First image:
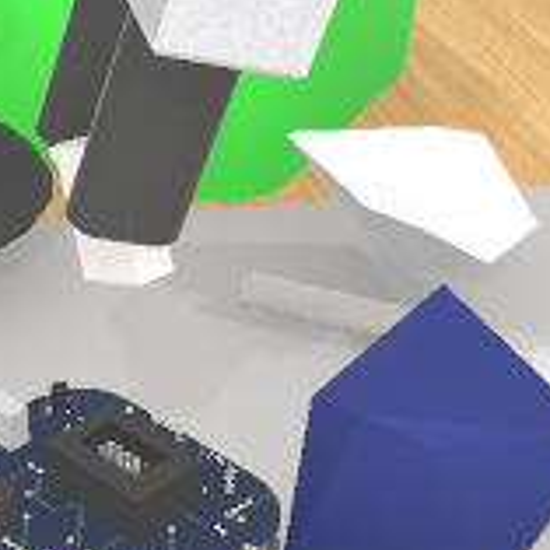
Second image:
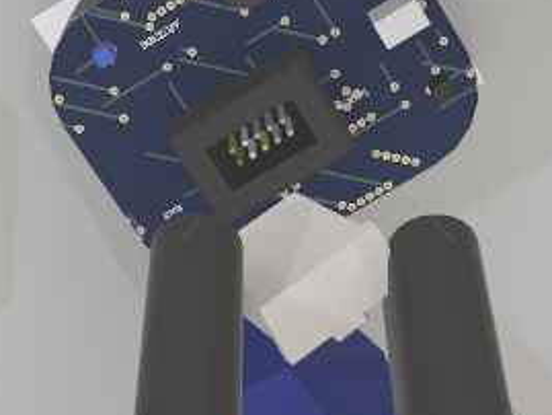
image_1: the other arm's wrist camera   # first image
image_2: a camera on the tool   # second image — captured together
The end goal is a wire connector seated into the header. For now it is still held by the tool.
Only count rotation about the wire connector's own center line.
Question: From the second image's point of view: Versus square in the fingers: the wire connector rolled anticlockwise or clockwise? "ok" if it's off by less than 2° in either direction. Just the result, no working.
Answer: anticlockwise

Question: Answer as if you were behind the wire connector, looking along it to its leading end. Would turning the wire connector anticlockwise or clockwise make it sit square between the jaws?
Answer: clockwise
